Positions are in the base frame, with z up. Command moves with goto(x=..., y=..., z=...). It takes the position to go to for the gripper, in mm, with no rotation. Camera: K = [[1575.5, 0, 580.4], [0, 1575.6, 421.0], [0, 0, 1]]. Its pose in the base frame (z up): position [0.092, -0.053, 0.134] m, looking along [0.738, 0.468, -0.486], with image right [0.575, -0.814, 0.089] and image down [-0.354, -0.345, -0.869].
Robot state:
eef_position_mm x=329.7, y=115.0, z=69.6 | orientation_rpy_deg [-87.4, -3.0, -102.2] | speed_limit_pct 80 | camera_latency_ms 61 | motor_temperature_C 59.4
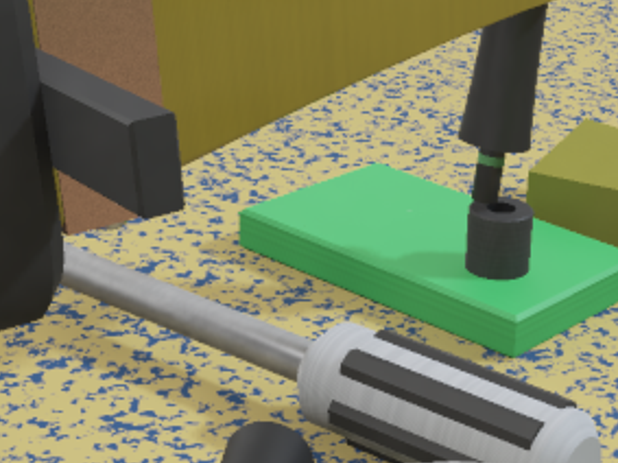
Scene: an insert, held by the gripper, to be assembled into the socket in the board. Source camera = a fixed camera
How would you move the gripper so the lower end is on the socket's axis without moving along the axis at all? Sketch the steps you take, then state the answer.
Now at x=329.7, y=115.0, z=69.6
Move by x=2.6, y=-2.2, z=0.0
x: 329.7 + 2.6 = 332.3
y: 115.0 - 2.2 = 112.8
z: 69.6 + 0.0 = 69.6
Answer: goto(x=332.3, y=112.8, z=69.6)
